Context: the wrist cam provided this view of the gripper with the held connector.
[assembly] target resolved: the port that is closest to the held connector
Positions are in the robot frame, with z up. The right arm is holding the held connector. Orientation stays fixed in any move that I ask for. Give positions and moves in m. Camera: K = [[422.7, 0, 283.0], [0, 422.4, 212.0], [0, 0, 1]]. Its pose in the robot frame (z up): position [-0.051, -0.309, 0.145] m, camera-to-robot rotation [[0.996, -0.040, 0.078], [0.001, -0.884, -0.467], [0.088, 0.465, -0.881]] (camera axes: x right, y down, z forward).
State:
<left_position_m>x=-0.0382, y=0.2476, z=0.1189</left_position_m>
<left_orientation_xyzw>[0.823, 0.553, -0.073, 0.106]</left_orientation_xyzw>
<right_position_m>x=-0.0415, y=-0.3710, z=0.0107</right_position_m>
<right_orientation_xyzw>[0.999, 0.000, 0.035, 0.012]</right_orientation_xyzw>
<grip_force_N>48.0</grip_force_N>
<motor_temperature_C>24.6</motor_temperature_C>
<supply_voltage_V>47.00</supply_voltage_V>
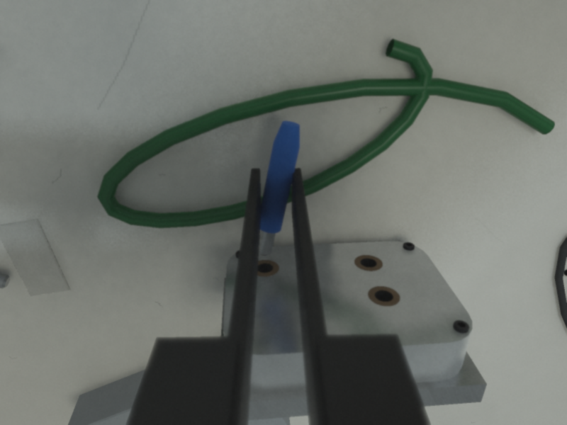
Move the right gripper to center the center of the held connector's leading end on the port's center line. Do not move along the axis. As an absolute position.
x=-0.0413, y=-0.3710, z=0.0133
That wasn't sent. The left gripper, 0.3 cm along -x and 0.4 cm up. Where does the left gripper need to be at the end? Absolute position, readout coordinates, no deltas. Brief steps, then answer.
Now at x=-0.0382, y=0.2476, z=0.1189
Move by x=-0.0030, y=0.0000, z=0.0040
x: -0.0382 - 0.0030 = -0.0412
y: 0.2476 + 0.0000 = 0.2476
z: 0.1189 + 0.0040 = 0.1229
Answer: x=-0.0412, y=0.2476, z=0.1229
